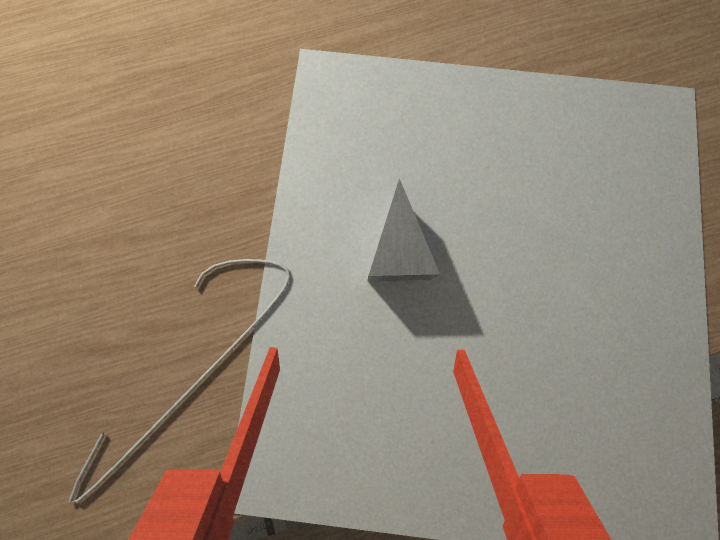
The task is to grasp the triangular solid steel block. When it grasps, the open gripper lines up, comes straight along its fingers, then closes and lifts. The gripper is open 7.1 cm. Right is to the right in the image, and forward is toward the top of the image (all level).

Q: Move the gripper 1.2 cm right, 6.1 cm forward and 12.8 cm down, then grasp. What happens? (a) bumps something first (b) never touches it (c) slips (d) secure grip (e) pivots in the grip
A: a
